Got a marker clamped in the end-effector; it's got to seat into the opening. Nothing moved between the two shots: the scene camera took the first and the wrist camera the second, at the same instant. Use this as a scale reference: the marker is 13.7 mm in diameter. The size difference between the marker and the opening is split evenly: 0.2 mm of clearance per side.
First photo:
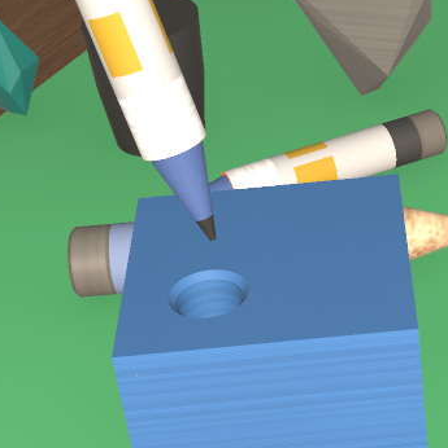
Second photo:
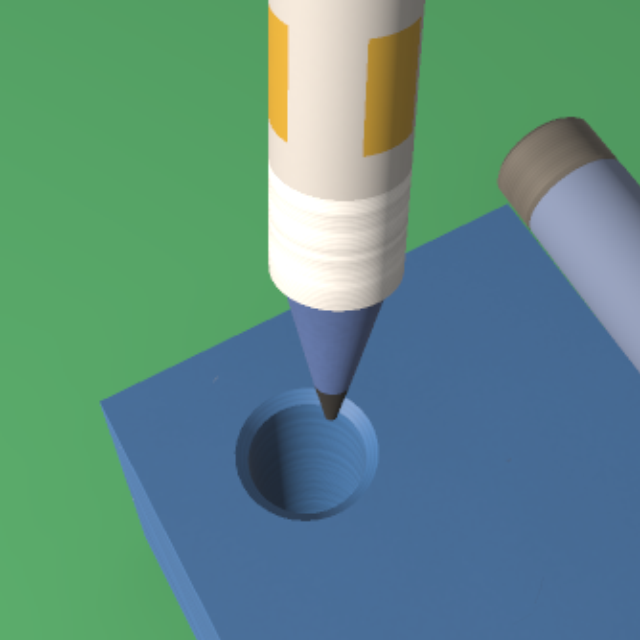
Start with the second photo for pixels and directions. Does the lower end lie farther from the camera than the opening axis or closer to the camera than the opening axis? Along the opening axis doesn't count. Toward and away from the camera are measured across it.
Closer
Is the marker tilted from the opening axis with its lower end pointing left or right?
Left
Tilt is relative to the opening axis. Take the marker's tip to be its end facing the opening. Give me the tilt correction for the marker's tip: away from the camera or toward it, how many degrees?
Away from the camera, 17°
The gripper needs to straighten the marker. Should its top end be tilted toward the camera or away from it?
toward
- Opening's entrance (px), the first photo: (208, 293)
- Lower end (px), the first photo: (213, 239)
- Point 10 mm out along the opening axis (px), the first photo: (201, 254)
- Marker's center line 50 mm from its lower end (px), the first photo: (120, 15)
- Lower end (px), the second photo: (330, 415)
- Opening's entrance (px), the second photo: (307, 452)
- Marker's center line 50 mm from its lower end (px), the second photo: (345, 20)
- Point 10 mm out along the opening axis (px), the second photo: (304, 414)
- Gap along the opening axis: 12 mm
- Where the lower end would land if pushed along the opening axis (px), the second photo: (332, 462)
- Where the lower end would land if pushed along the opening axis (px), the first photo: (221, 286)
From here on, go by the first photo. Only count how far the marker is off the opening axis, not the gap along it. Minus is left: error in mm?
3 mm
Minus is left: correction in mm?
-3 mm
